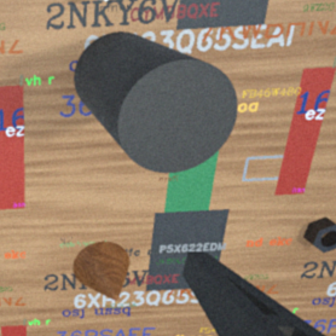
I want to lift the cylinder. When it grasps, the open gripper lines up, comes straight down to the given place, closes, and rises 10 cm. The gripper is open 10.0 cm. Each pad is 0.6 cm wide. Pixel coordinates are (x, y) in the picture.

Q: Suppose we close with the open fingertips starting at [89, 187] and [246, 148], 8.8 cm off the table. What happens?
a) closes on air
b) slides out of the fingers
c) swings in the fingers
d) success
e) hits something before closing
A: a
